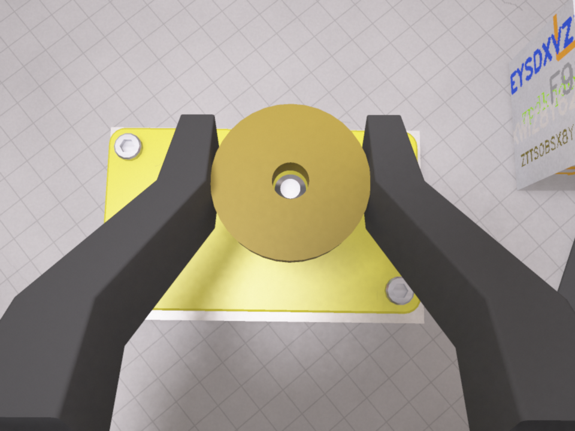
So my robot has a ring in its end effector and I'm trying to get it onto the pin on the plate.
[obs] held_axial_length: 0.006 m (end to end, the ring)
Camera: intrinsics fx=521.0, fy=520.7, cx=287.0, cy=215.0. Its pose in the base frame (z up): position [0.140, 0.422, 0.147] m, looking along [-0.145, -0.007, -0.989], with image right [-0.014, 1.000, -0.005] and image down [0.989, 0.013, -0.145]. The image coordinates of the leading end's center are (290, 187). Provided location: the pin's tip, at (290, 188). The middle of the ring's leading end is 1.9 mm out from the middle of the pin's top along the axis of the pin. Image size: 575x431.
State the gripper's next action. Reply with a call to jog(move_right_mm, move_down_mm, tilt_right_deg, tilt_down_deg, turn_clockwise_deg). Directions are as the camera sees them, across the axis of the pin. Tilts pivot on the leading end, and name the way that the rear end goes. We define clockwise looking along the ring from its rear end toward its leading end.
jog(0.0, -0.2, 0, 0, 0)

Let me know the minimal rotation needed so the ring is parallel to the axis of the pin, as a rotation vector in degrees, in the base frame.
[0, 0, 0]

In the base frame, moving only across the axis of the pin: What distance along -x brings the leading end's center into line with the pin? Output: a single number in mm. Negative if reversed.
0.2

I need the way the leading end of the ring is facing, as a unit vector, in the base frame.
[0.00, -0.01, -1.00]

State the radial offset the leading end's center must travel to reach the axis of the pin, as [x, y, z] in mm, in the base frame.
[-0.2, 0.0, 0.0]

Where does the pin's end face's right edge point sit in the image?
(300, 188)

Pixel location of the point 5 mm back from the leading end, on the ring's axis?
(290, 182)

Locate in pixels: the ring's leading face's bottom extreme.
(290, 262)

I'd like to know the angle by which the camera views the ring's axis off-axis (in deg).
11°

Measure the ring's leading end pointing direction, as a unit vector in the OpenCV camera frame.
[0.00, 0.14, 0.99]

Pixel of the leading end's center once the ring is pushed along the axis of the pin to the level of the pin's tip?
(290, 189)

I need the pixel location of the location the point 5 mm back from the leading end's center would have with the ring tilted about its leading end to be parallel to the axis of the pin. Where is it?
(290, 182)
